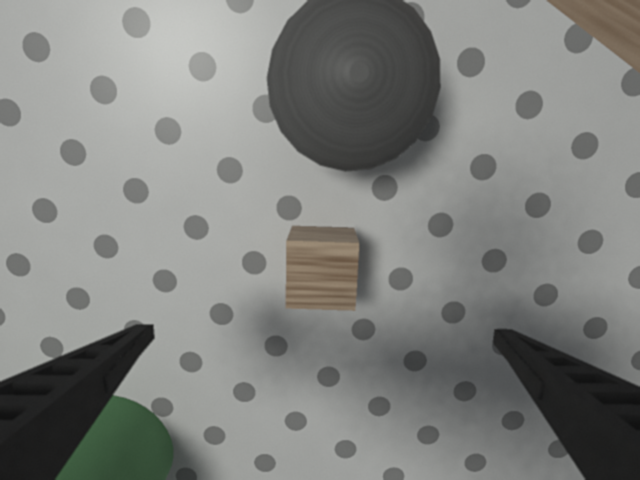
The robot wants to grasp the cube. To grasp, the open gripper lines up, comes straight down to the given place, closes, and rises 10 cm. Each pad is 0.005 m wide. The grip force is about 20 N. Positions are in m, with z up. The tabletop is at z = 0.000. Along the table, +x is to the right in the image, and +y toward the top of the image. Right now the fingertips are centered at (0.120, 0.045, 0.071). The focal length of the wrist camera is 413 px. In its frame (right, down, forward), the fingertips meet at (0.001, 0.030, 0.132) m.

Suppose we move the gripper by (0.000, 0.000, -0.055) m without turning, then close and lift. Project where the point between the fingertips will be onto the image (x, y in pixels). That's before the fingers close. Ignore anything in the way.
(324, 275)

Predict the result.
It's held firmly, and lifts cleanly.
